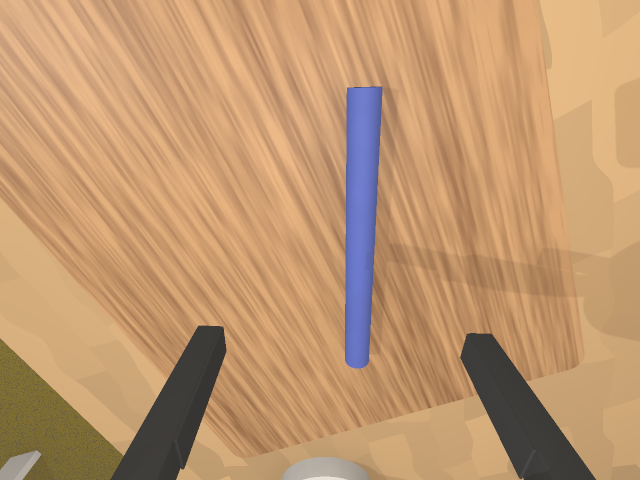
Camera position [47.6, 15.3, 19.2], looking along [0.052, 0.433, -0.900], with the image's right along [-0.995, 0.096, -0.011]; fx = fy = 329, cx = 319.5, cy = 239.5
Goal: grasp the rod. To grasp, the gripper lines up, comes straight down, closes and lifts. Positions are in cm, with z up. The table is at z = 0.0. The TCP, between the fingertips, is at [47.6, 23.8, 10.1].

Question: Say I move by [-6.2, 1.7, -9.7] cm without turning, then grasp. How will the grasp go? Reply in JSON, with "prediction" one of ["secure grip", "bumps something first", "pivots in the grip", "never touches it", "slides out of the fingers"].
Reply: {"prediction": "bumps something first"}

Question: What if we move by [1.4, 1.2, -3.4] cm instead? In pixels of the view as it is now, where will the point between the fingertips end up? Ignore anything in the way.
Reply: [312, 312]

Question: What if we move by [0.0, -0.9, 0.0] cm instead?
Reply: [341, 323]

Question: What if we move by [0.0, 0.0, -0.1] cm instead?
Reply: [344, 341]

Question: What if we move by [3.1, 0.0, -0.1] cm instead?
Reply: [260, 346]

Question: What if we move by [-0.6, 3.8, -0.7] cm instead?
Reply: [363, 396]

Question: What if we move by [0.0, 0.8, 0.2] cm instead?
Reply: [345, 361]

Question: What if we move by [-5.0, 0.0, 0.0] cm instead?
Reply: [486, 332]

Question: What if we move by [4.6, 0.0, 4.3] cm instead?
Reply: [169, 474]
